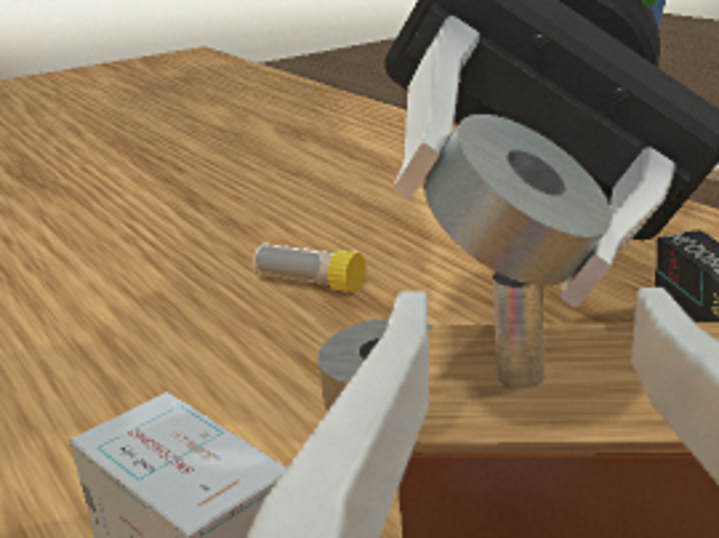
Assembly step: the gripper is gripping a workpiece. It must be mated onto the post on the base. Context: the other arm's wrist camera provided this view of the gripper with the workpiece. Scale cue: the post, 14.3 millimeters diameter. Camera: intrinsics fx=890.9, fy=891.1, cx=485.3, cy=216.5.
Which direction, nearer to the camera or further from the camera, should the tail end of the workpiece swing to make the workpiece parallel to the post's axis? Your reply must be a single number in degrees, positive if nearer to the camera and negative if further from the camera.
-11
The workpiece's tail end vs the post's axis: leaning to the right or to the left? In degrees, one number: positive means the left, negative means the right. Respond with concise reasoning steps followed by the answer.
Bottom at (500, 222)
10 mm back along its center line: (519, 196)
If it were straight, that would be at (499, 189)
The difference has a component of 20.1 px to the right
At about 3.66 px/mm, that's 20.1 / 3.66 = 5.5 mm
Its tail end leans asin(5.5 / 10) = 33° that way, so its bottom points to the left
Answer: -33
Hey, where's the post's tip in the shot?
(517, 276)
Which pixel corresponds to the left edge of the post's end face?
(492, 276)
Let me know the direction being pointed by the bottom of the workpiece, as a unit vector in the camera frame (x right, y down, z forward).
[-0.51, 0.72, 0.47]
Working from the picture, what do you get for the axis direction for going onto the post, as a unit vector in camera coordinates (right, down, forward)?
[0.04, 0.93, 0.38]
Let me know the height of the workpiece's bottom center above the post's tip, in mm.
16.7 mm
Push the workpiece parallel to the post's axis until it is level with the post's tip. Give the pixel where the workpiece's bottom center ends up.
(502, 276)
